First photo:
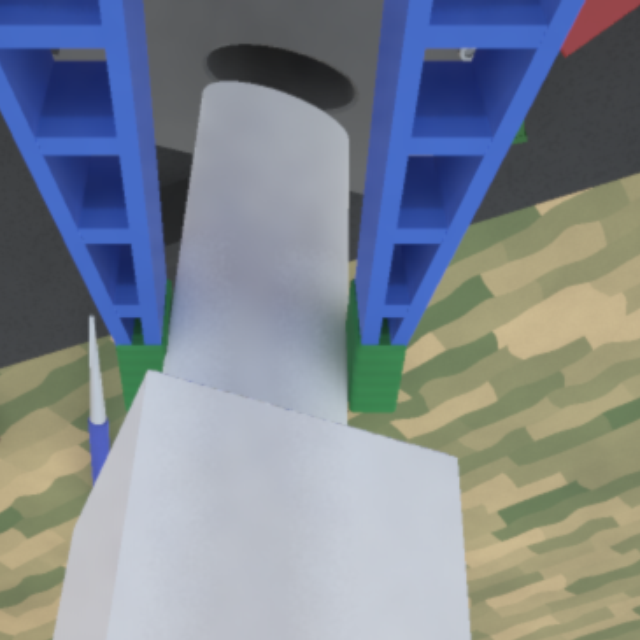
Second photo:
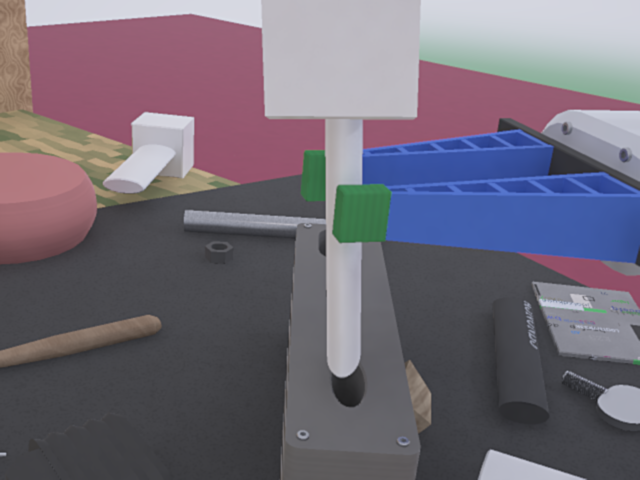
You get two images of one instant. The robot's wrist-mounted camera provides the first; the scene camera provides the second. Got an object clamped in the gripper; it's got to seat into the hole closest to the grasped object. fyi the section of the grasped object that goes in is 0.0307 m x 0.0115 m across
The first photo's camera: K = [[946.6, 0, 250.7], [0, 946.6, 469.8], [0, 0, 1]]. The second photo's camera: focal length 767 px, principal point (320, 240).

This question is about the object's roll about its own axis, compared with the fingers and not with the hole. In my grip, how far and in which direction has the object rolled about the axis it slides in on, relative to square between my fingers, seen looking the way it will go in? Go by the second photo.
21° clockwise

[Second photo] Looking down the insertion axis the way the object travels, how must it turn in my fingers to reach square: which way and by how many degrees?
Counterclockwise, 21 degrees

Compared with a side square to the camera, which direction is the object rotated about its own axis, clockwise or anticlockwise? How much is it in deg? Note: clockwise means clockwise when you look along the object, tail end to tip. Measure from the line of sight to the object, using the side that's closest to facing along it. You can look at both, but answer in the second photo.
Clockwise, 3°

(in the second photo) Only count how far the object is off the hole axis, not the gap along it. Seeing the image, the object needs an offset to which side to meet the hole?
The right
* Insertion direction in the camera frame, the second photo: [-0.08, 0.91, 0.40]
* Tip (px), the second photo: (343, 356)
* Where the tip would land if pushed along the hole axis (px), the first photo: (275, 90)
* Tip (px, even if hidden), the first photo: (277, 115)
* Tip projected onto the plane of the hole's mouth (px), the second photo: (341, 378)
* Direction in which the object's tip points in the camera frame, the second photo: [0.01, 0.94, 0.35]
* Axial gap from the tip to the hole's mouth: 9 mm

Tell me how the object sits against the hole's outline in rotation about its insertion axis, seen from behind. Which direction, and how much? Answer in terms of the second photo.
Clockwise, 5 degrees

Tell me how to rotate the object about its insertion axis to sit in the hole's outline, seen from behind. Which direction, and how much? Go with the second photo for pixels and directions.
Counterclockwise, 5 degrees
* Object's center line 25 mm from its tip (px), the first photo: (271, 200)
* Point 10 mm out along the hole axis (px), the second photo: (351, 355)
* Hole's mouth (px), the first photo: (282, 80)

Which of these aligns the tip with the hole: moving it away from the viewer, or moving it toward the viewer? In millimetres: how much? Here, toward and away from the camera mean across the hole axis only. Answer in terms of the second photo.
0 mm

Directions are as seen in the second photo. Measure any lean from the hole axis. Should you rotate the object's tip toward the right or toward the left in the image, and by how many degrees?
Toward the left, 6°

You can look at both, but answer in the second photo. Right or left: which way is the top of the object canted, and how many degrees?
Left, 6 degrees
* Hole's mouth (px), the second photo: (348, 379)

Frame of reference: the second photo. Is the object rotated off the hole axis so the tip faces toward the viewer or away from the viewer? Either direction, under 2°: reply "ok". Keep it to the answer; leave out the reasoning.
Toward

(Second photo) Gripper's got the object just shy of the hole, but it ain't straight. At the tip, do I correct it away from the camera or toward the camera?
Away
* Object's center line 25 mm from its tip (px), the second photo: (343, 290)

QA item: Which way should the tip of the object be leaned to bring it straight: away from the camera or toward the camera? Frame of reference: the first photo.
The tip should be leaned 4° away from the camera.

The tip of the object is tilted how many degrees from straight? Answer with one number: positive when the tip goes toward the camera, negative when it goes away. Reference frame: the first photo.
+4°
